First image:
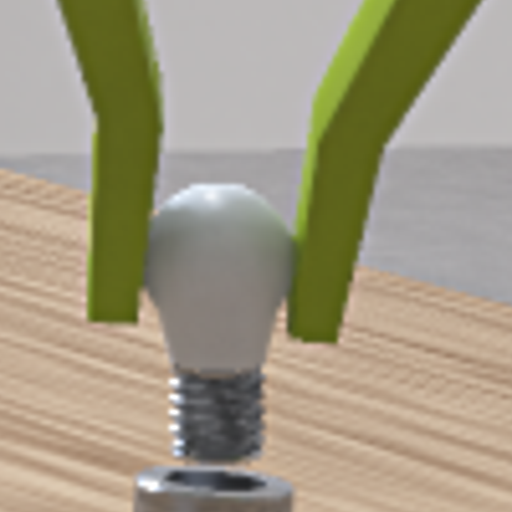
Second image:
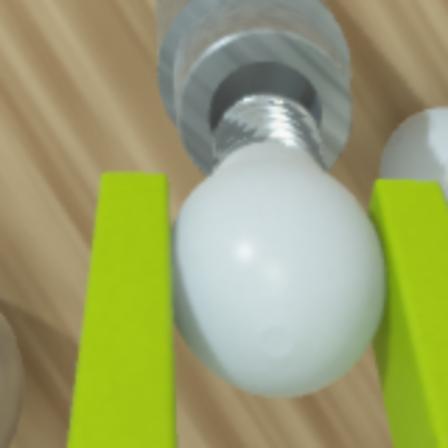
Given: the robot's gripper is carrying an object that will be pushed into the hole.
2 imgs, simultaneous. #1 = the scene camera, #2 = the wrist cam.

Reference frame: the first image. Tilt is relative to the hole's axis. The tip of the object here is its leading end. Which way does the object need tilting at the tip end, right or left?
Left
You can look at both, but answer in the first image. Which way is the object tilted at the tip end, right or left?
Right
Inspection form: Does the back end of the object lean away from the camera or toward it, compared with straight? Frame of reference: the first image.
The back end leans 2.4° toward the camera.
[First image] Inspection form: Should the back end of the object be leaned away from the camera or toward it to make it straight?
The back end should be leaned 2.4° away from the camera.
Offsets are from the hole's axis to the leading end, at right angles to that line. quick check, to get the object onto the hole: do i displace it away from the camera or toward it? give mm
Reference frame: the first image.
away from the camera, 2 mm
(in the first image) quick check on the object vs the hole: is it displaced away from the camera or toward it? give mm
toward the camera, 2 mm
